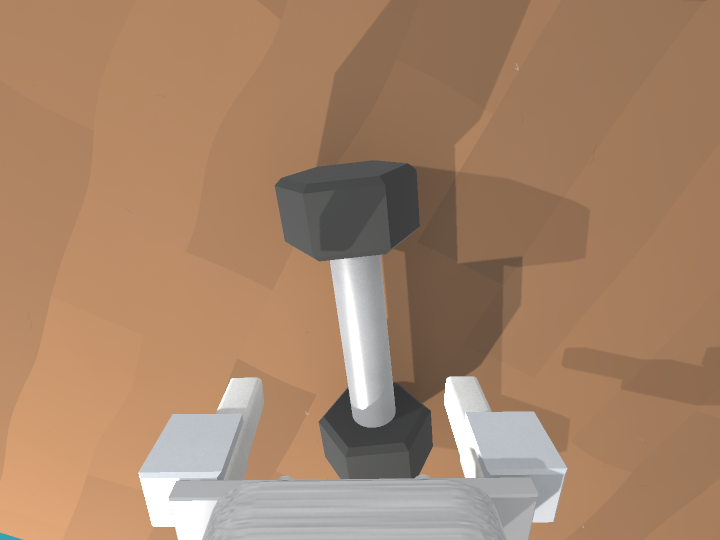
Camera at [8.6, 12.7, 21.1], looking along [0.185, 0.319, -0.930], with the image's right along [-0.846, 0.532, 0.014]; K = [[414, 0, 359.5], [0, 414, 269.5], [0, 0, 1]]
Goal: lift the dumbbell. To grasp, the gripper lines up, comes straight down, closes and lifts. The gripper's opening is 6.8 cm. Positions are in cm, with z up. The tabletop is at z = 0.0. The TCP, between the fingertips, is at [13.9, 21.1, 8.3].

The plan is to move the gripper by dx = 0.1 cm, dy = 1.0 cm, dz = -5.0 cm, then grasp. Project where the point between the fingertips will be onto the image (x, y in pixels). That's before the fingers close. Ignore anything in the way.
[363, 339]

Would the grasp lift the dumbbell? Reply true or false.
false

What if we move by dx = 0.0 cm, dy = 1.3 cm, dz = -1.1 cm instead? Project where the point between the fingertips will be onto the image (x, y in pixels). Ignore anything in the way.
[371, 396]

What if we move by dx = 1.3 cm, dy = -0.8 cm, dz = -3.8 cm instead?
[321, 339]
